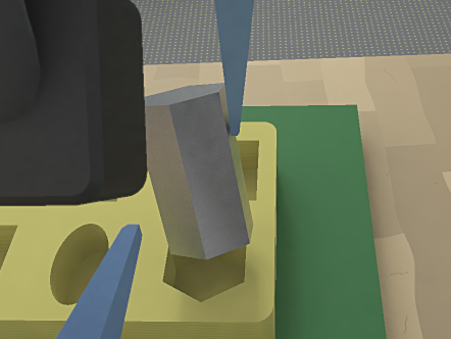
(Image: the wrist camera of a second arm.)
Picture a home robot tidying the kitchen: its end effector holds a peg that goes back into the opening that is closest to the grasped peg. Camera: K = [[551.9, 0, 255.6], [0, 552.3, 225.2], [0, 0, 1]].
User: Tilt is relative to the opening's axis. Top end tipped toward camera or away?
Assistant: away

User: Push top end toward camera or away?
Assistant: toward

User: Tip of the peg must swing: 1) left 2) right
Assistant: 1

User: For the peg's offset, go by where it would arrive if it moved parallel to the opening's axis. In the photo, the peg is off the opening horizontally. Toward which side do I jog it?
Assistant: The left side

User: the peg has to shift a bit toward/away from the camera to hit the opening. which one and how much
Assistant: toward, 2.2 mm

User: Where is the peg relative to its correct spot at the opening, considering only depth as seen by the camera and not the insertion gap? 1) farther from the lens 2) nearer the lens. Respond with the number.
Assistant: 1
